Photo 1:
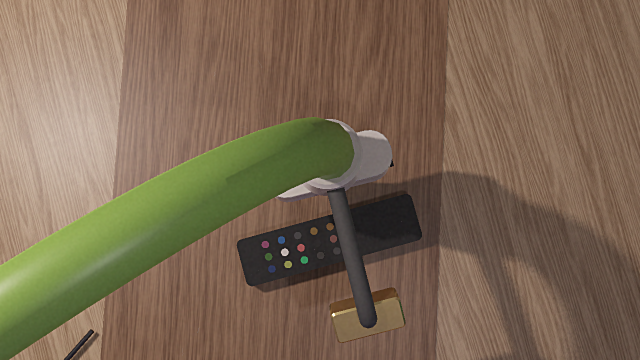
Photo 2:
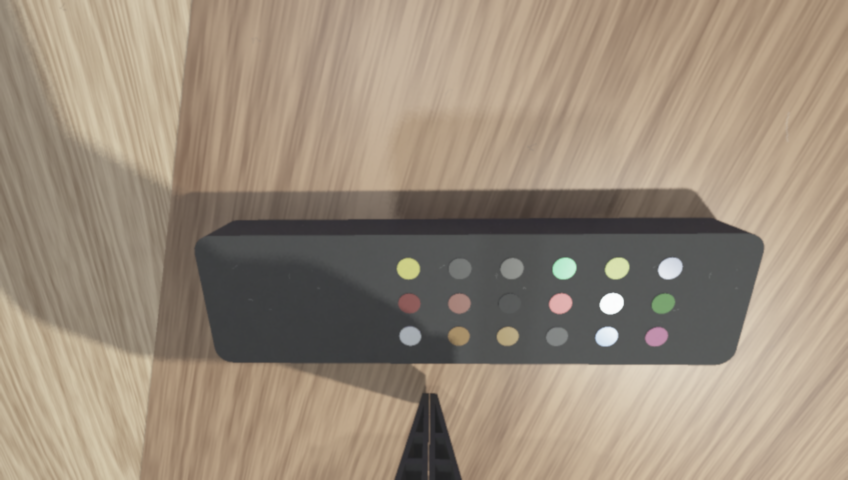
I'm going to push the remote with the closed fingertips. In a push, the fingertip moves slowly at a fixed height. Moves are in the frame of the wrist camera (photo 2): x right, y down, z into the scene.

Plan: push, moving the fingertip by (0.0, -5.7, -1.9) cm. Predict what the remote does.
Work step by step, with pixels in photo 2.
The push goes from (429, 406) to (431, 263).
In photo 2, it goes mostly up.
The center of mass is at (469, 290).
The push's line passes left of the center of mass.
Pushing up, left of the center of mass, turns it clockwise.
Answer: It slides, and turns clockwise by about 20° (seen from above).

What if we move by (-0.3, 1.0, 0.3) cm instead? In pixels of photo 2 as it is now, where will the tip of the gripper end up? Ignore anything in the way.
(421, 429)

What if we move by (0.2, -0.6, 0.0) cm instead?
(434, 392)
